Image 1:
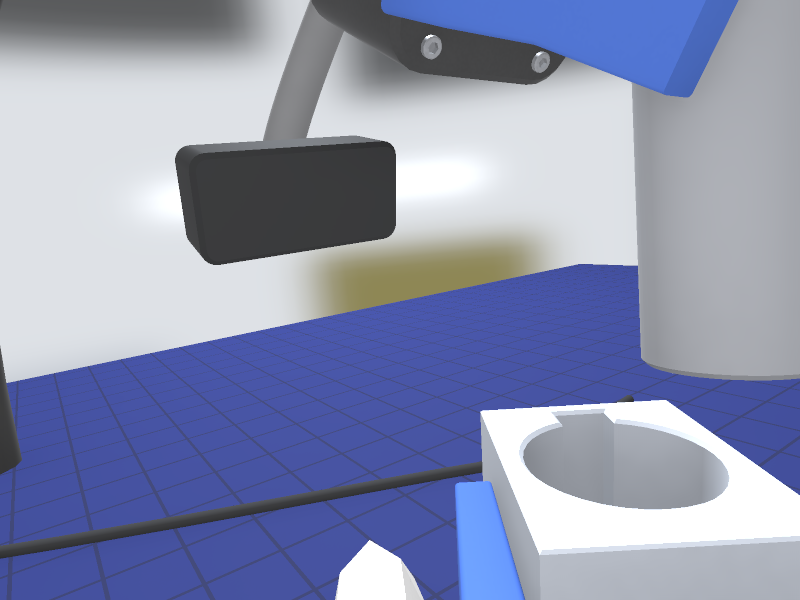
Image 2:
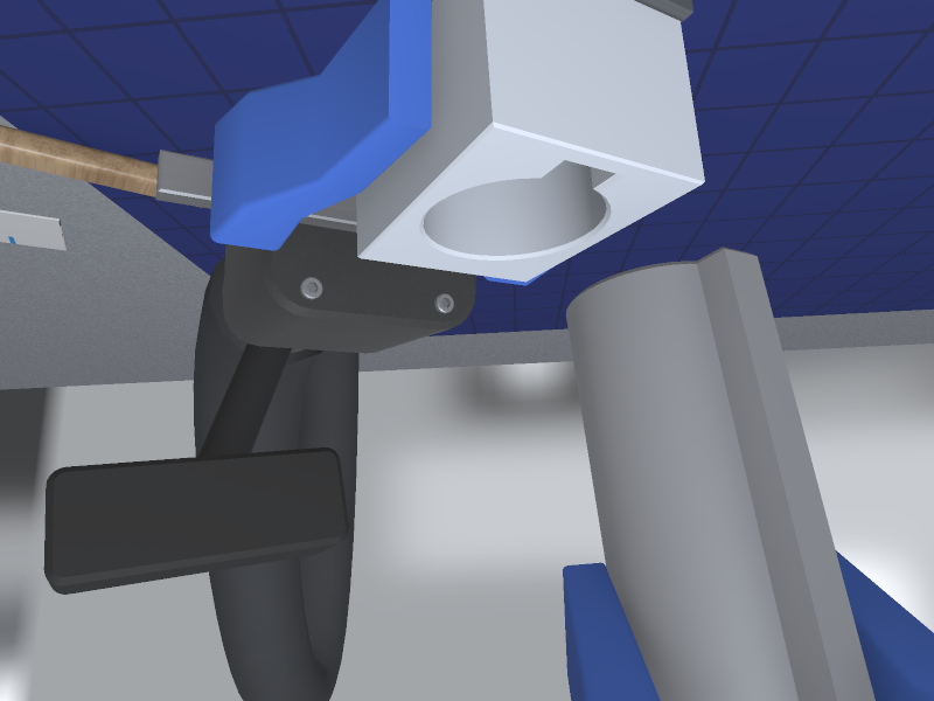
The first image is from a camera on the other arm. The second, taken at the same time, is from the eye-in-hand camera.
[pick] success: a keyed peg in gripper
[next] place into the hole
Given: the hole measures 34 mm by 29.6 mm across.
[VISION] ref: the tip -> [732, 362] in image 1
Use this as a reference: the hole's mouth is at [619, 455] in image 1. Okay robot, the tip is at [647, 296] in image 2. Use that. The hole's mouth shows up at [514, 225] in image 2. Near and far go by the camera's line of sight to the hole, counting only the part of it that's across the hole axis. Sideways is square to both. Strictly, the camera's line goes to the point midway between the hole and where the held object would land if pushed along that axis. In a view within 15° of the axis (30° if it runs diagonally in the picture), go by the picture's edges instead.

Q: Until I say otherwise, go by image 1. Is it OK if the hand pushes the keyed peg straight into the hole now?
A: No. Swing the keyed peg's back end 2.9 degrees right and 4.8 degrees toward the camera, pivoting on its tip. Move the keyed peg 16 mm left and 16 mm toward the camera. Then push it straight in.
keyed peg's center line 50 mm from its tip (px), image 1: [725, 50]
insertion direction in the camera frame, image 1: [0.06, 0.98, 0.18]
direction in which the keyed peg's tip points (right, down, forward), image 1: [0.07, 0.99, 0.08]
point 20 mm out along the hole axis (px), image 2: [523, 344]
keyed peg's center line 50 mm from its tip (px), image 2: [713, 620]
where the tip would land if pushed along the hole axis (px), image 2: [639, 229]
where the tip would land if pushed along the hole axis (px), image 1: [729, 430]
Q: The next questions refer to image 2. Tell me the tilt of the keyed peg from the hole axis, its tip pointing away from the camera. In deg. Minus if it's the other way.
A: +4.4
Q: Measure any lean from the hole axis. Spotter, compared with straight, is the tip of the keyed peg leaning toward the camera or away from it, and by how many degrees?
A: Away from the camera, 4.4°
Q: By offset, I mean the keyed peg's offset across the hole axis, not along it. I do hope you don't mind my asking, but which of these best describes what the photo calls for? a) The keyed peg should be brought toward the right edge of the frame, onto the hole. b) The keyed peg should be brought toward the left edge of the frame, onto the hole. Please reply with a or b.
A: b
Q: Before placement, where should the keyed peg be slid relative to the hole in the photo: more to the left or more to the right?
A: It should be slid more to the left.
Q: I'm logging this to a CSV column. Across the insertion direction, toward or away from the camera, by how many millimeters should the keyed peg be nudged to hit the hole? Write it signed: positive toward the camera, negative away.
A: 9
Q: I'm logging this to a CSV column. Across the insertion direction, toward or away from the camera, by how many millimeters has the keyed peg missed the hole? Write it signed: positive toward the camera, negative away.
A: -9
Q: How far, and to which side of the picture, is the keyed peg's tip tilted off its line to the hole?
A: 3.4° to the left
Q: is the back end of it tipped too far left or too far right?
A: right
